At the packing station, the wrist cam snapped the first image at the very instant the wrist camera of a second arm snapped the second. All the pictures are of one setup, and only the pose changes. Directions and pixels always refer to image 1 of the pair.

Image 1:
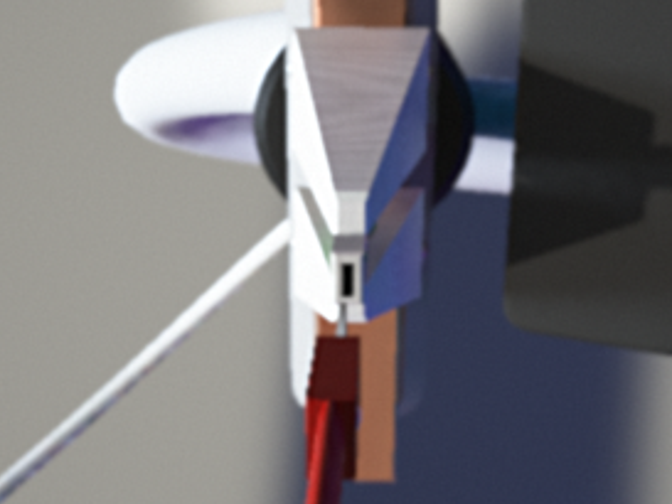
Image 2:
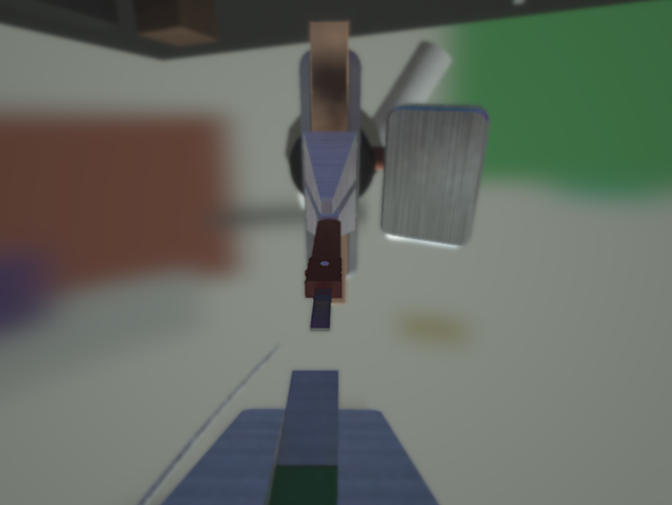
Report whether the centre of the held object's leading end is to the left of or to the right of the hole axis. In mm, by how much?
0.0 mm
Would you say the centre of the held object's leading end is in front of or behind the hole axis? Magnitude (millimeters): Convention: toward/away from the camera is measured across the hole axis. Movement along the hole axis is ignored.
0.0 mm
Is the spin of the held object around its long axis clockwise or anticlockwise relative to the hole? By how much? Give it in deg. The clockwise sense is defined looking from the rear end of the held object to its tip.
0 degrees
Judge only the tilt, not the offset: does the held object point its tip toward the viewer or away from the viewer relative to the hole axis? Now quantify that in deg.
0 degrees
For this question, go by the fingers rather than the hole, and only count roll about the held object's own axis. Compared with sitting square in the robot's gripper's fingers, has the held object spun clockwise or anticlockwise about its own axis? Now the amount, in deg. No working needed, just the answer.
0 degrees
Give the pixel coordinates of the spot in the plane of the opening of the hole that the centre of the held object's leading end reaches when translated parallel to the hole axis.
[347, 280]

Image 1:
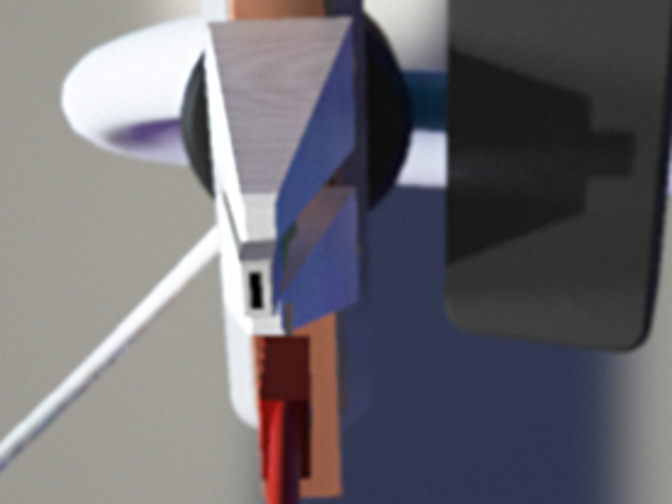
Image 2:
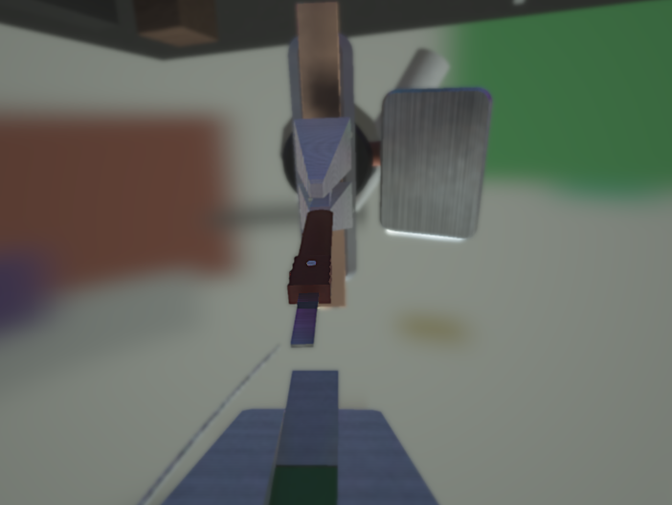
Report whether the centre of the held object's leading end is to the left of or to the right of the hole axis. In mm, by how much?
right, 4.2 mm
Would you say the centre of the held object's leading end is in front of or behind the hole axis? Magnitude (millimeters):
behind, 1.4 mm
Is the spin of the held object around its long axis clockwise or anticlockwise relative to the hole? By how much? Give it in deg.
clockwise, 2 degrees
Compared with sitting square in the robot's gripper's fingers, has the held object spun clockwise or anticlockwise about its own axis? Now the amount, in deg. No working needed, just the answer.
0 degrees
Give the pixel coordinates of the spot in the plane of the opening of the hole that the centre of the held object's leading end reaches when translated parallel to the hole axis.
[290, 308]

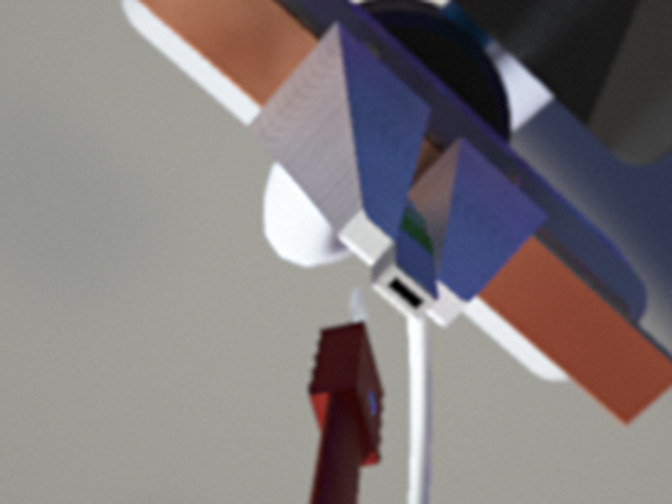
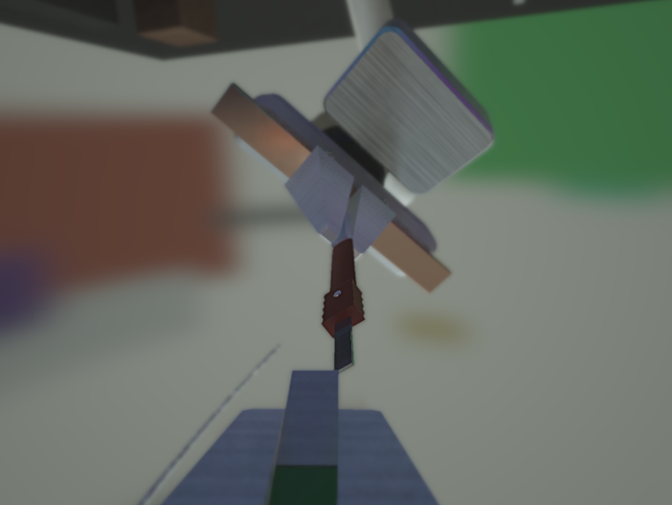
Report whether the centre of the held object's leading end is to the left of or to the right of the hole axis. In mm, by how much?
left, 5.3 mm
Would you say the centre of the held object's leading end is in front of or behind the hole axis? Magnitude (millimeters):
in front, 0.8 mm
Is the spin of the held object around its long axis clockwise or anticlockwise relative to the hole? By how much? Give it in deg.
clockwise, 34 degrees
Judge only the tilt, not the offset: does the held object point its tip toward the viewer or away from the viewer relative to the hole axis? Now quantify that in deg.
toward, 2 degrees
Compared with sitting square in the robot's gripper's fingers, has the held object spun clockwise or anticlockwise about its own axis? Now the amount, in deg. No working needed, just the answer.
anticlockwise, 14 degrees
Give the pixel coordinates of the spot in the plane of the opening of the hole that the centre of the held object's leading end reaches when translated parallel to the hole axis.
[360, 286]

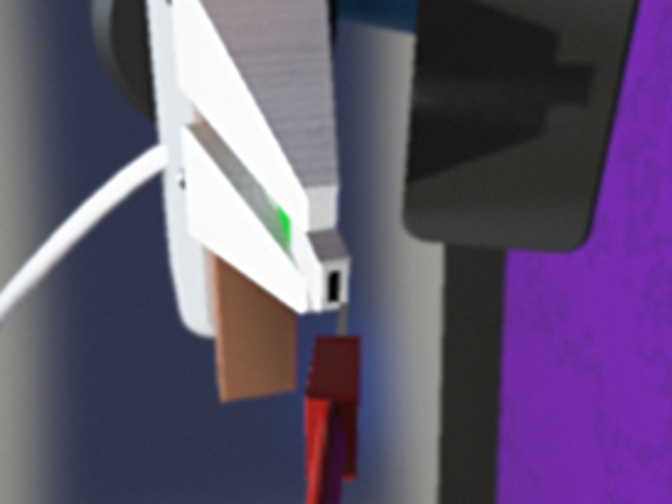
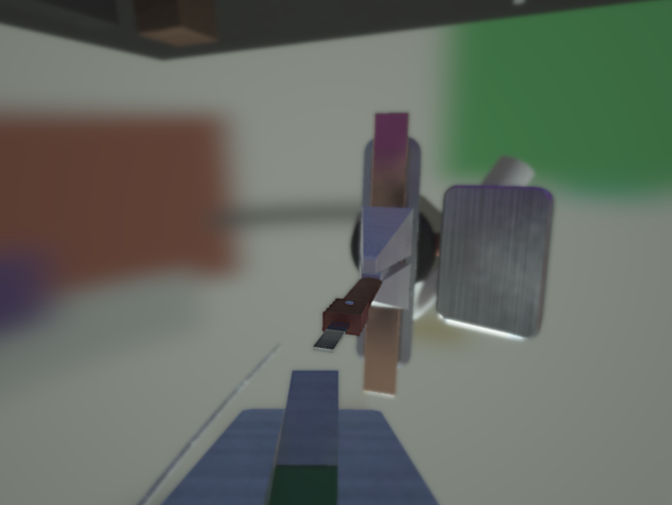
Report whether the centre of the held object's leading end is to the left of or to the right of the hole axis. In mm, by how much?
left, 0.4 mm
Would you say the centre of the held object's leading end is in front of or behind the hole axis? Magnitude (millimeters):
in front, 1.0 mm
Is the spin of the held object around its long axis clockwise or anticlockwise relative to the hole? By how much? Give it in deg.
0 degrees
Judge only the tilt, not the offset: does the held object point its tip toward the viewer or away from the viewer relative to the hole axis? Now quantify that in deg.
away, 19 degrees
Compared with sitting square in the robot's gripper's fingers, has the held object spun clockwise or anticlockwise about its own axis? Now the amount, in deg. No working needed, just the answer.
0 degrees
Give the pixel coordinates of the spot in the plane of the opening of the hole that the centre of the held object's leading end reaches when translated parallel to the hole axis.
[328, 282]

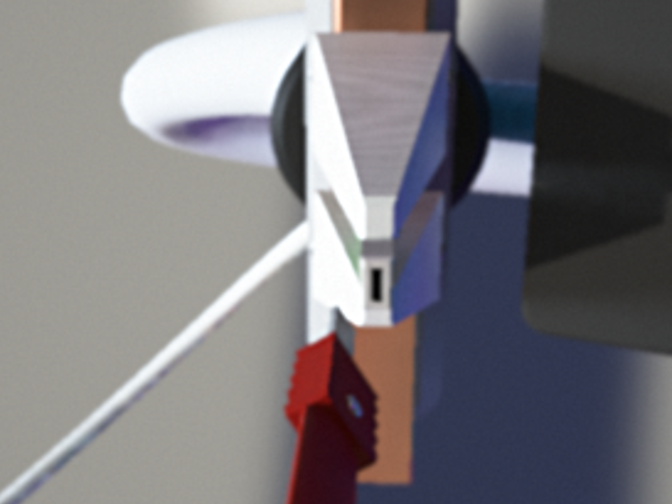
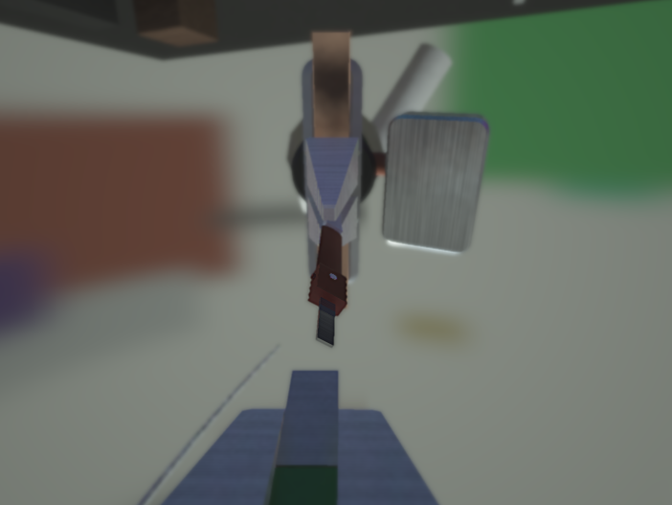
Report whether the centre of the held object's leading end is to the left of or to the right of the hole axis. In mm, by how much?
left, 3.7 mm
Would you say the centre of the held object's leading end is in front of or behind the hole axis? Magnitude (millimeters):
in front, 0.7 mm
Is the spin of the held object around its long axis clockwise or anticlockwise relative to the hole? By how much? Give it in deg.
anticlockwise, 32 degrees
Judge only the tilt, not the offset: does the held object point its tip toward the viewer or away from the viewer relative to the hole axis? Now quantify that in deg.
0 degrees
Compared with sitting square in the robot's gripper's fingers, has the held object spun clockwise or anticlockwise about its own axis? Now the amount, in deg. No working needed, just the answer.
anticlockwise, 32 degrees
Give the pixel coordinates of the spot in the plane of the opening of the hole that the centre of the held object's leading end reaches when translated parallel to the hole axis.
[347, 278]
